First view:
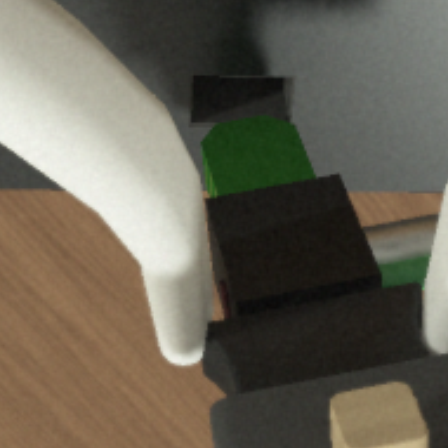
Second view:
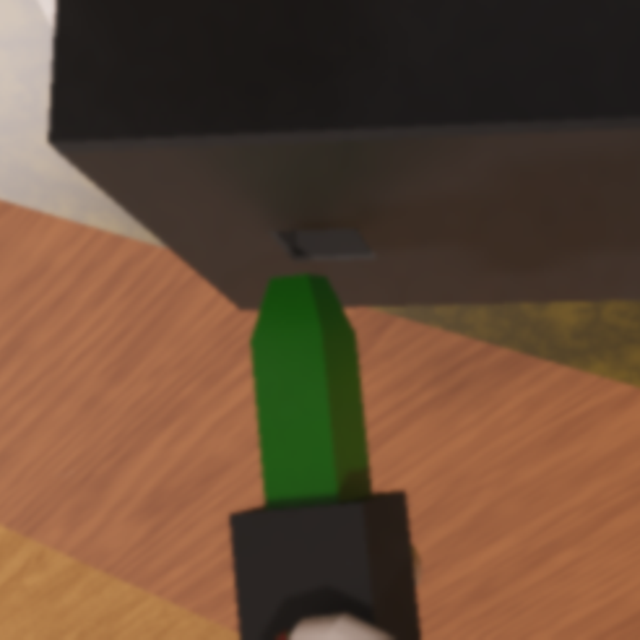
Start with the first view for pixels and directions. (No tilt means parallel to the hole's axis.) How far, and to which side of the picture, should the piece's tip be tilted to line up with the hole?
8.5° to the right
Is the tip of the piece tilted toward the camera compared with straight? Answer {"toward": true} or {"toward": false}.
{"toward": false}
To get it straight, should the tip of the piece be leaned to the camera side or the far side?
Lean it 3.6° to the camera side.
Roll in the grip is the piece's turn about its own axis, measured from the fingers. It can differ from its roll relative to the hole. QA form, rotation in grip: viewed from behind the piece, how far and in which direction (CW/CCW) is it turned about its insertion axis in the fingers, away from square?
4.8° CCW
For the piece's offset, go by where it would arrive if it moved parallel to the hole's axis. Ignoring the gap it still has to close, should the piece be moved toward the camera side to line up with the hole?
Yes
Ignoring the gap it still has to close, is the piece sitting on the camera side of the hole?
No
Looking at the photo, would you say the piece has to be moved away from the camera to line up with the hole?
No
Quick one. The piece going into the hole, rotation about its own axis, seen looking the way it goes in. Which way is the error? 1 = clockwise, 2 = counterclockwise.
2
